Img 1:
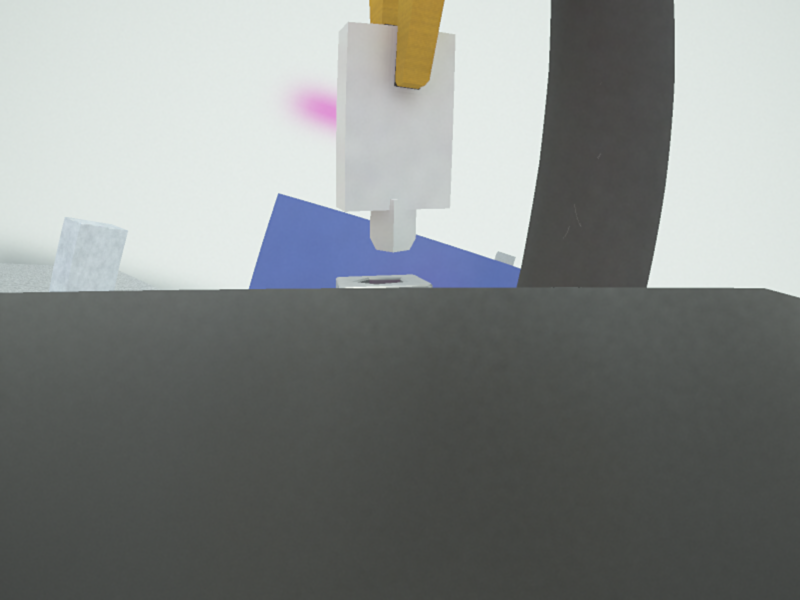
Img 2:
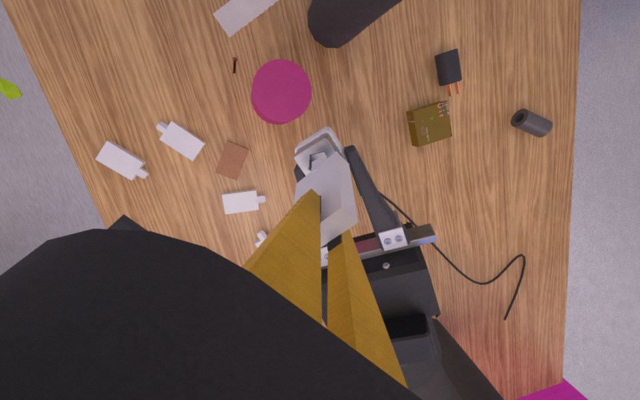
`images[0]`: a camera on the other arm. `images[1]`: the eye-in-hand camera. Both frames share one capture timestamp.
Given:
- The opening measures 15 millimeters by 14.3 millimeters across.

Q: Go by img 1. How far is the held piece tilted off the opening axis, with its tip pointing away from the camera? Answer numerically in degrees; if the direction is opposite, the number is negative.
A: 9
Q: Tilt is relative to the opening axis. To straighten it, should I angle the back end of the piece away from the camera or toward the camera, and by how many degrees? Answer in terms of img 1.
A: Away from the camera, 9 degrees
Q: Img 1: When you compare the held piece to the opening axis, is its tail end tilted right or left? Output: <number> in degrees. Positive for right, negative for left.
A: 1
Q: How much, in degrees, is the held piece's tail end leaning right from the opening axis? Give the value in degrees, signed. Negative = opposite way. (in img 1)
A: 1
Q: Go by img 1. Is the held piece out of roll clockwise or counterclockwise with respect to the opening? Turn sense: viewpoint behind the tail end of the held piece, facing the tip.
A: counterclockwise
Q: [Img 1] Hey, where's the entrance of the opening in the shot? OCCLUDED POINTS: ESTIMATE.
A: (381, 280)
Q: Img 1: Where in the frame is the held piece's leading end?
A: (392, 248)
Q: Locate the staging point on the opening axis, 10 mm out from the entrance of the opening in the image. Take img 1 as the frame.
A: (380, 245)
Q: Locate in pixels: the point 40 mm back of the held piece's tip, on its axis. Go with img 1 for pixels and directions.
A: (395, 107)
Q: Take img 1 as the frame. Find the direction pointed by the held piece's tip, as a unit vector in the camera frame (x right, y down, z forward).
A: [-0.02, 0.95, 0.32]
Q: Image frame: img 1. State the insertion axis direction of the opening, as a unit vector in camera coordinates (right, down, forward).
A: [0.01, 0.99, 0.17]
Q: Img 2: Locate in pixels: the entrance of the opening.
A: (319, 163)
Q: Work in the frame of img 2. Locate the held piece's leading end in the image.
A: (321, 164)
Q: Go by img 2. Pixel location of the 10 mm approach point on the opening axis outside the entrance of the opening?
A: (317, 169)
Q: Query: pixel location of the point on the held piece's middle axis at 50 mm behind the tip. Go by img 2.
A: (322, 216)
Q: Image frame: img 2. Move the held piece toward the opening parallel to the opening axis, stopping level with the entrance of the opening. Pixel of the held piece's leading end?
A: (323, 158)
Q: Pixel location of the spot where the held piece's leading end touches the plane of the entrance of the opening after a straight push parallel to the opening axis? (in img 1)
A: (392, 279)
